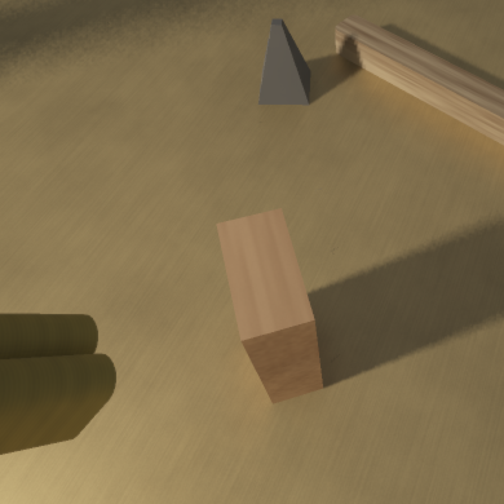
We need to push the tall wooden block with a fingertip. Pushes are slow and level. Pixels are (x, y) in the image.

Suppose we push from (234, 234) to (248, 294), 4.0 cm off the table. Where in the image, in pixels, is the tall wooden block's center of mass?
(276, 316)

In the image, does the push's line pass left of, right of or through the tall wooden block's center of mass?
Left of it

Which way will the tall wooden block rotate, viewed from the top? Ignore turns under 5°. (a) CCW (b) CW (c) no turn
a
